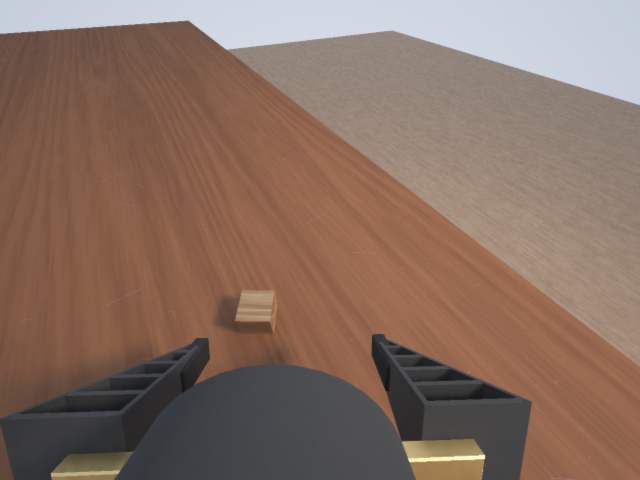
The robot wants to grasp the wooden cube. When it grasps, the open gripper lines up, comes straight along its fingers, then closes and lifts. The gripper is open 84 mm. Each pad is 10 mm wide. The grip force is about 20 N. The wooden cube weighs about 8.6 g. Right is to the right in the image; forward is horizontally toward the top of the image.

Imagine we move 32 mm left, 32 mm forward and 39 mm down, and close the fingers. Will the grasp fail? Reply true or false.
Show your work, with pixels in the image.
Open fingertips: [193, 319] and [311, 317]
Their height above the table: 20 mm
Way in: clear.
The fingers overlap it by 6 mm from their tips.
Width at the pads: 24 mm
Once gripped, the pads press on it head-on.
Weight: about 8.6 g
Center of mass: [258, 312]
The pads can hold that.
Answer: false
